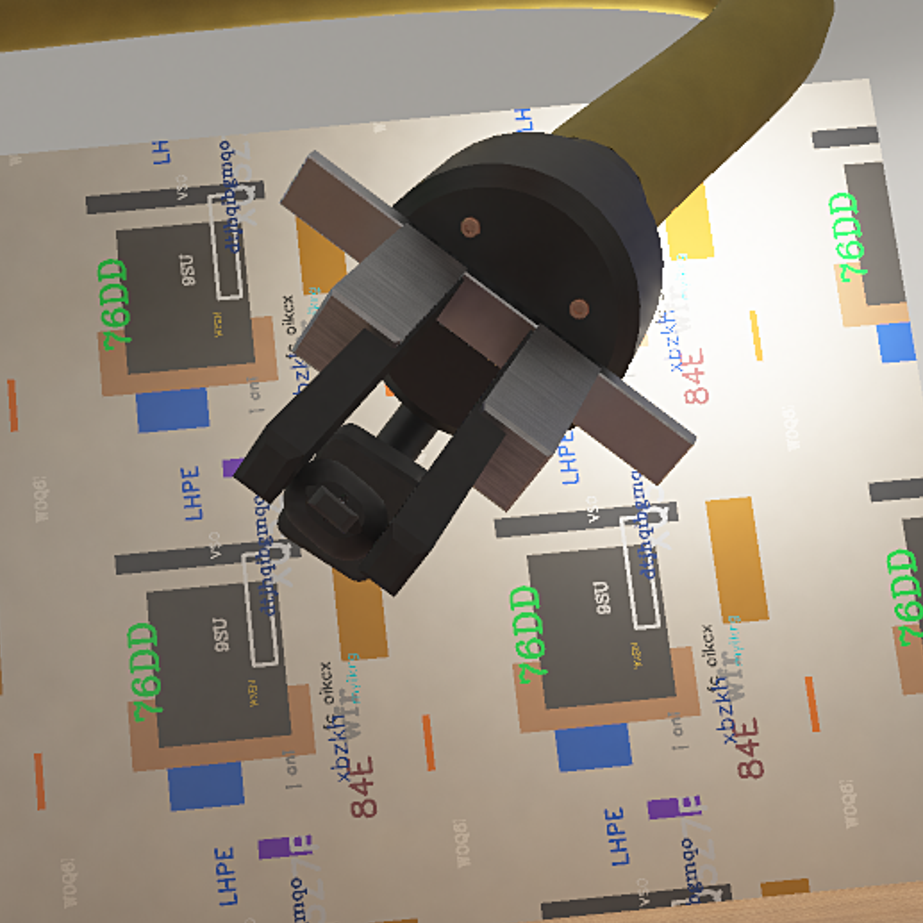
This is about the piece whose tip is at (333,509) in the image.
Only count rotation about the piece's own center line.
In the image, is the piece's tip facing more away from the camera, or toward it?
toward

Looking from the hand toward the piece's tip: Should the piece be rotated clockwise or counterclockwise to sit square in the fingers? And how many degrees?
clockwise, 3.6°
